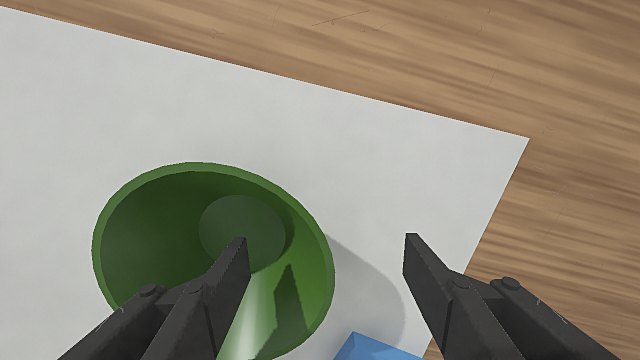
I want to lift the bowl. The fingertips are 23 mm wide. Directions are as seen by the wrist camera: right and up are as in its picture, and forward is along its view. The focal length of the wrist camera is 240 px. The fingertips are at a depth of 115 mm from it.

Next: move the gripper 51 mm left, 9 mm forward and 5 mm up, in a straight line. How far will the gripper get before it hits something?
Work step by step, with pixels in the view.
Path of the gripper's tip: (325, 256) to (227, 241)
Height above the table: 29 mm to 19 mm
After 34 mm, a finger hits the bowl at (335, 272).
Answer: About 34 mm
